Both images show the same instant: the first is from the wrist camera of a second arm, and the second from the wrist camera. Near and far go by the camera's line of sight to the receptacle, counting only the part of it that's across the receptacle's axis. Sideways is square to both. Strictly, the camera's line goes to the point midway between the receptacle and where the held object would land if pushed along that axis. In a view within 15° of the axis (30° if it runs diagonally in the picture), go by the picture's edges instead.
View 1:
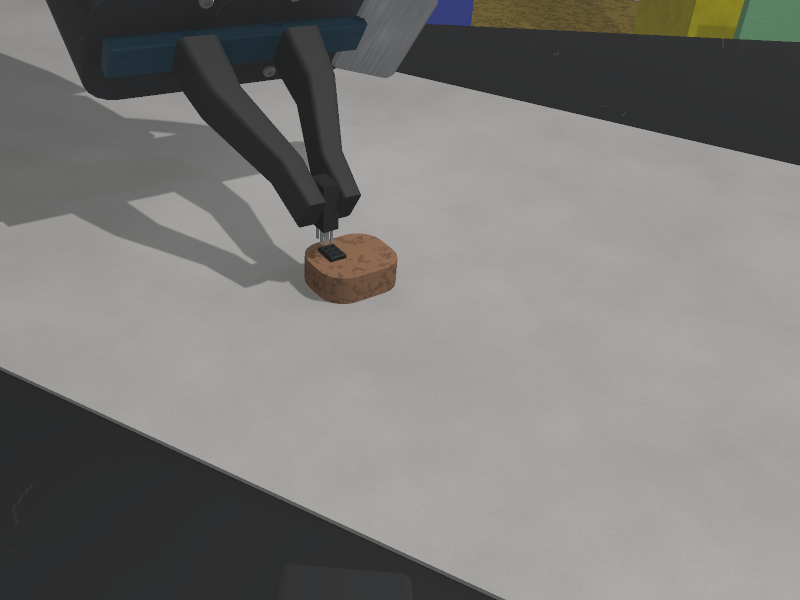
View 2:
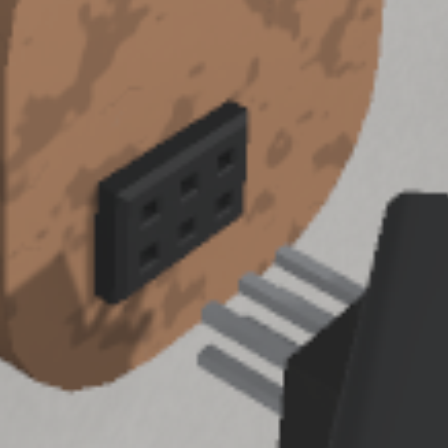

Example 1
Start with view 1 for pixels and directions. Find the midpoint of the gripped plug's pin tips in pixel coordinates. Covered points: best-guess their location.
(324, 240)
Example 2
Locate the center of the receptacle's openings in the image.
(332, 250)
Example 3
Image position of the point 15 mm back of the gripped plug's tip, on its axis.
(324, 202)
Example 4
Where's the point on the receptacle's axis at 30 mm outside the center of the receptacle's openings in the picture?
(334, 173)
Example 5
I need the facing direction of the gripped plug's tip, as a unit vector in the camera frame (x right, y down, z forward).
[-0.05, 0.81, 0.58]
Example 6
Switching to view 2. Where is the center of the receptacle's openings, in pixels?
(189, 208)
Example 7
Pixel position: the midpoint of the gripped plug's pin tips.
(242, 303)
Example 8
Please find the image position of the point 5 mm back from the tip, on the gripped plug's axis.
(323, 350)
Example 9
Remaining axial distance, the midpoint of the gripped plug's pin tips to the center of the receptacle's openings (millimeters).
4.4 mm
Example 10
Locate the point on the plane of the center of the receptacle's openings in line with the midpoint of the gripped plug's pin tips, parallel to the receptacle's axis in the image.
(175, 265)
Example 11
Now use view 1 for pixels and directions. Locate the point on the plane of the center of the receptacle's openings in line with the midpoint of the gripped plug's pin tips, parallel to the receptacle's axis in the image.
(324, 251)
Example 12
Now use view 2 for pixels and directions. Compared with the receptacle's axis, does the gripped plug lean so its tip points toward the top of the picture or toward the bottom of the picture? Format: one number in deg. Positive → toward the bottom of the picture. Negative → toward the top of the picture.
0
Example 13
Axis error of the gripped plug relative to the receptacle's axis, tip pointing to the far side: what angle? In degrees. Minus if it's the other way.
-2
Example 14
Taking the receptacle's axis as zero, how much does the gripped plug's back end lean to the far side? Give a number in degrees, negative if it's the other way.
2
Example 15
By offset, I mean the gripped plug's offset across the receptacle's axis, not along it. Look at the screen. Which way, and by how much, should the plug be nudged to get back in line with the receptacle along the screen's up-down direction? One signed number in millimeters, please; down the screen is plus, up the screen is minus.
-2.5 mm
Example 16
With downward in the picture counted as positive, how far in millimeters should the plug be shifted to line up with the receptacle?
-2.5 mm
